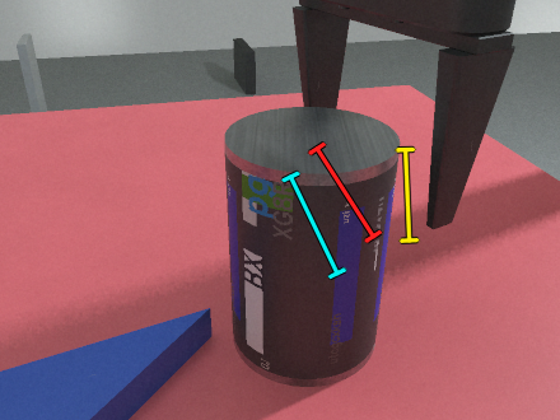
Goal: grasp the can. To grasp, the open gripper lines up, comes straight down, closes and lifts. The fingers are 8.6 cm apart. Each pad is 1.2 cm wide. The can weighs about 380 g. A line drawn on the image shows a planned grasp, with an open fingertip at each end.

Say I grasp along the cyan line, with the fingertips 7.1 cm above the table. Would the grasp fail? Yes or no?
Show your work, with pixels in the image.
Open fingertips: [290, 176] and [337, 273]
Way in: clear.
The fingers overlap it by 3.9 cm from their tips.
Width at the pads: 7.3 cm
Once gripped, the pads press on it head-on.
Weight: about 380 g
Center of mass: [307, 244], 0.1 cm horizontally from the middle of where it's gripped
The pads can hold that.
Answer: No
